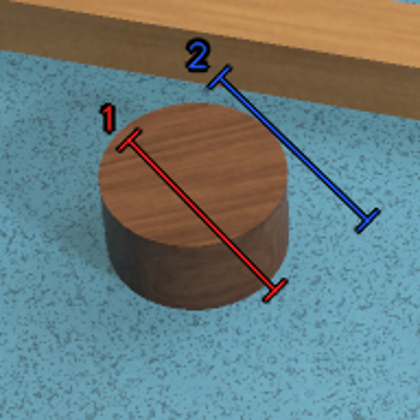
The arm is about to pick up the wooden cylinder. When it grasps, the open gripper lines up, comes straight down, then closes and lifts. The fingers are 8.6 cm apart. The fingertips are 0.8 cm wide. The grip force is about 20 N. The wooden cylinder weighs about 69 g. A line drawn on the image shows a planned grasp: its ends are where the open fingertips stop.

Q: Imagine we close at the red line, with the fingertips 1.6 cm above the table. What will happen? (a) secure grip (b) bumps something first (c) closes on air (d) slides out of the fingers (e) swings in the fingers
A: a
